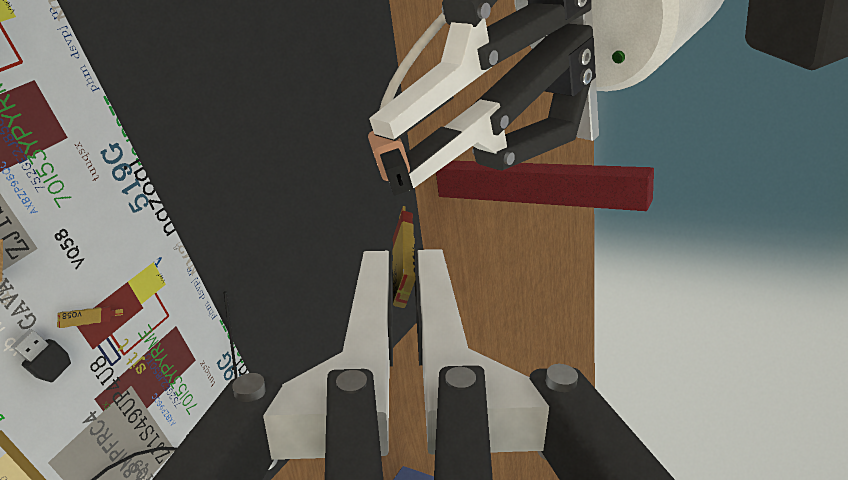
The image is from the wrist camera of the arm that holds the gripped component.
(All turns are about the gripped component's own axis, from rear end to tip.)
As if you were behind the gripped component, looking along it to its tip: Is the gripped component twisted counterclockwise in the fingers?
No
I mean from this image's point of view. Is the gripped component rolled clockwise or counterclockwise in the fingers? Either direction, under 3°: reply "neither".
Clockwise
